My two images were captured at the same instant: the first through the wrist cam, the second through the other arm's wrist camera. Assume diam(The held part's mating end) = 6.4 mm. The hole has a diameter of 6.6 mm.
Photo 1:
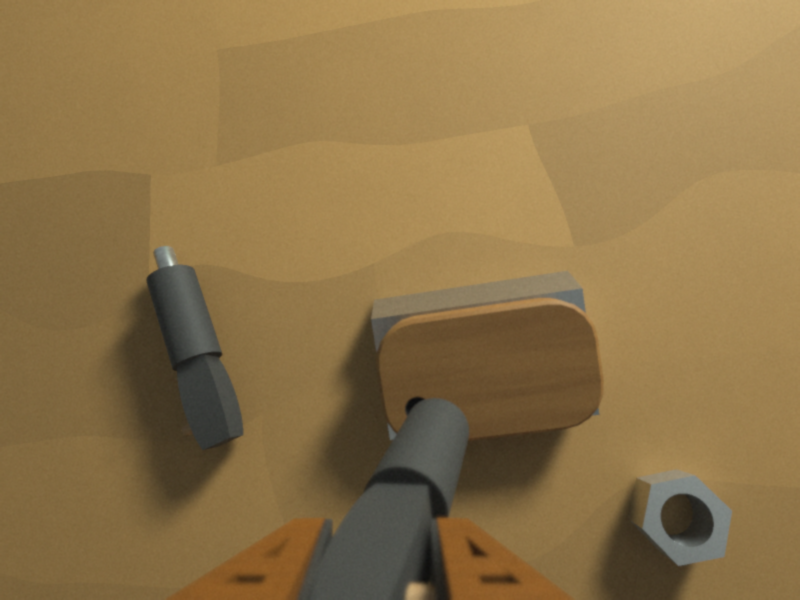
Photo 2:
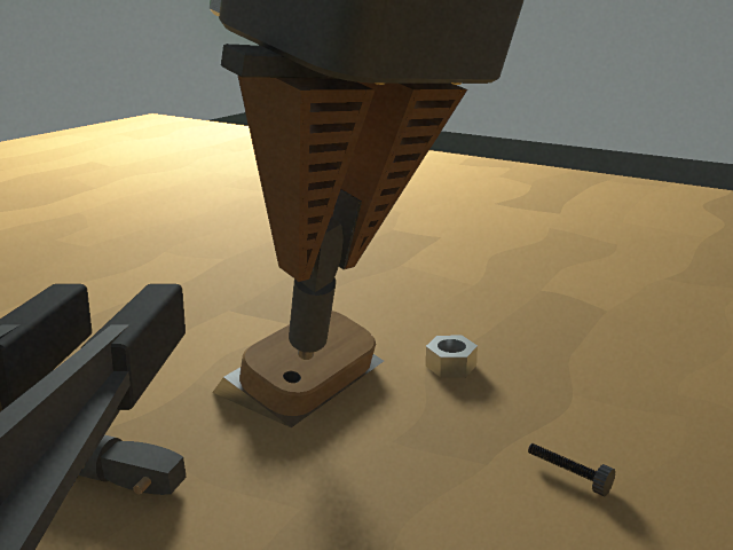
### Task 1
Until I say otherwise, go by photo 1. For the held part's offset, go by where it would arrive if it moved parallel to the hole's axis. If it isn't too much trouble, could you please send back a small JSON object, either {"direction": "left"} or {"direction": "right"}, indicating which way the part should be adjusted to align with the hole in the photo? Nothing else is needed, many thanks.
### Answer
{"direction": "left"}
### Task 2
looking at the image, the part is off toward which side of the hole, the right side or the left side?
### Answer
the right side
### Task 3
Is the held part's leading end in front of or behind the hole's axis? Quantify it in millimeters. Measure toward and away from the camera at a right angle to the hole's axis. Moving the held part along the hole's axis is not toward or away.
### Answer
in front, 2.2 mm
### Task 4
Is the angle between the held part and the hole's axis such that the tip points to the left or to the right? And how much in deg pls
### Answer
right, 10°
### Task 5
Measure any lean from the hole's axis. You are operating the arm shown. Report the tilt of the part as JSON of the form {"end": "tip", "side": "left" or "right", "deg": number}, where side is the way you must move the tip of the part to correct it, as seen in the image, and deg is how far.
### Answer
{"end": "tip", "side": "left", "deg": 10}
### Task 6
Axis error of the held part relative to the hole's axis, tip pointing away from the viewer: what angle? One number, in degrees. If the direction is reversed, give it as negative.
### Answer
-6
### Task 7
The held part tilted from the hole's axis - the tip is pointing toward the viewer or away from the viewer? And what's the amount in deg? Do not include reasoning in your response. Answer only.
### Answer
toward, 6°
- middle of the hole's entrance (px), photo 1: [417, 409]
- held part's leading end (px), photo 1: [444, 411]
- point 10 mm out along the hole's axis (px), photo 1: [416, 421]
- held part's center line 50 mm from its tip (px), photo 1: [388, 546]
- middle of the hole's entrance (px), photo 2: [292, 376]
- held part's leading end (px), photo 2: [305, 353]
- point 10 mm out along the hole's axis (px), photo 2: [295, 357]
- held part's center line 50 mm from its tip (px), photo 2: [317, 260]
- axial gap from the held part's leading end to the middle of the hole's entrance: 7.4 mm
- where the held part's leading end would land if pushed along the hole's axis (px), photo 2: [302, 368]
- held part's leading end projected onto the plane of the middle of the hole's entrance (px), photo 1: [443, 403]
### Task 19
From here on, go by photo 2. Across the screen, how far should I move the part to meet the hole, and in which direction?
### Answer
3.5 mm to the left
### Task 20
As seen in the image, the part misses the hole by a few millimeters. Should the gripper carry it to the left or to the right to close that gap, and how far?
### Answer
To the left, 3.5 mm
